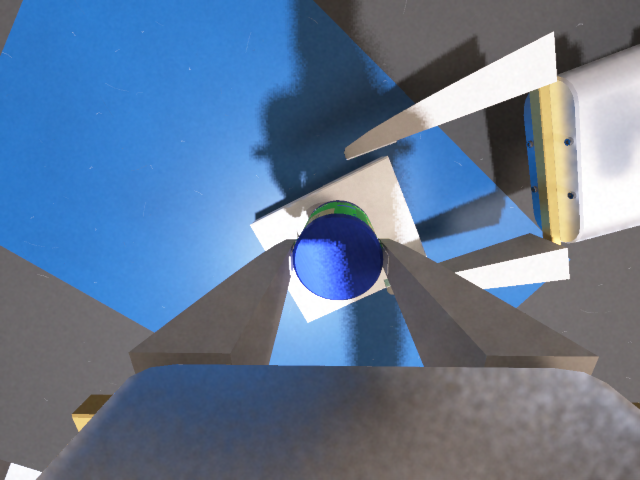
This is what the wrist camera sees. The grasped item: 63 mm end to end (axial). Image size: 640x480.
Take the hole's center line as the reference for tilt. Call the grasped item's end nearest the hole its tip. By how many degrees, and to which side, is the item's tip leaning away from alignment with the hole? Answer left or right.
7 degrees, right
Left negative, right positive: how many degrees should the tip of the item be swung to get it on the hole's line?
-7°
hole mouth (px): [327, 232]
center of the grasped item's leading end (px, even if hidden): [338, 232]
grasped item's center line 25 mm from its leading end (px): [337, 242]
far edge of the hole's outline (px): [336, 260]
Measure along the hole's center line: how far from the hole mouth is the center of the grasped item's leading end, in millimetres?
Can't tell exactly from this far: about 5 to 29 mm. A closer look would settle it.
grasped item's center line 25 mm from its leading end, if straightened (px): [341, 240]
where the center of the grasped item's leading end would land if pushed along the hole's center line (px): [336, 228]
